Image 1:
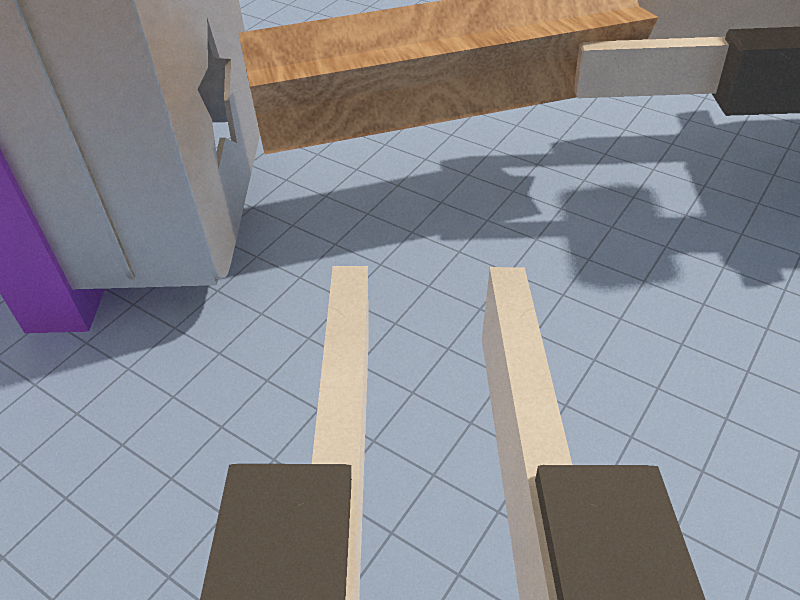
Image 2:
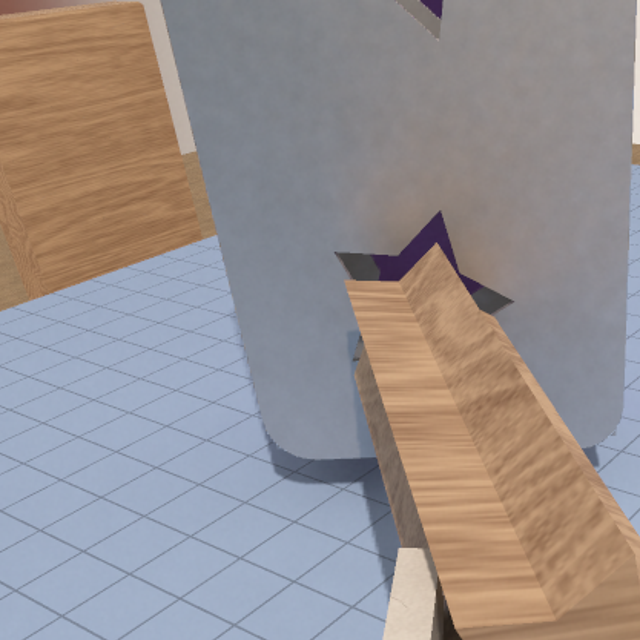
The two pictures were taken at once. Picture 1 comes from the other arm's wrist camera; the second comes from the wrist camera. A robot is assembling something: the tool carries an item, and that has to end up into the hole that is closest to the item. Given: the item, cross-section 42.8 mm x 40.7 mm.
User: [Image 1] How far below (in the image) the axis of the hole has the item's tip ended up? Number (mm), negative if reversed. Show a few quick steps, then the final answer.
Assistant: Tip at x=252, y=97, hole at x=219, y=96
Gap along the axis ≈ 11.9 mm
Pushed straight in, it lands at x=219, y=98
Its miss has a component of 2.0 px down in the image
Scale that way ≈ 2.86 px/mm
Offset = 2.0 / 2.86 = 0.7 mm
=> 0.7
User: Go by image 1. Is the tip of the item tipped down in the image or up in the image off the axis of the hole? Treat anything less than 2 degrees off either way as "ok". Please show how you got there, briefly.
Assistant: Tip at x=252, y=97
50 mm back along its center line: x=385, y=74
If it were straight, that would be at x=389, y=92
The difference has a component of 18.4 px up in the image
At about 2.84 px/mm, that's 18.4 / 2.84 = 6.5 mm
Its rear end leans asin(6.5 / 50) = 7° that way, so its tip points down in the image
=> down
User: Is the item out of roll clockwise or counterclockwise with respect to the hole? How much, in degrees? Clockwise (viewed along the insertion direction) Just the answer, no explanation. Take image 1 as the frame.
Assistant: clockwise, 3 degrees
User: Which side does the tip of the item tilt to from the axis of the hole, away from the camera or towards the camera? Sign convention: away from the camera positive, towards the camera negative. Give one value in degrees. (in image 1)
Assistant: -12
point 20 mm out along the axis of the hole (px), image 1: x=274, y=94
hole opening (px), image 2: x=419, y=305
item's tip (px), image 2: x=415, y=323
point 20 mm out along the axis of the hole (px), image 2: x=413, y=332
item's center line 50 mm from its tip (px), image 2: x=450, y=400
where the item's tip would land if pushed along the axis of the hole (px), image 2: x=419, y=307
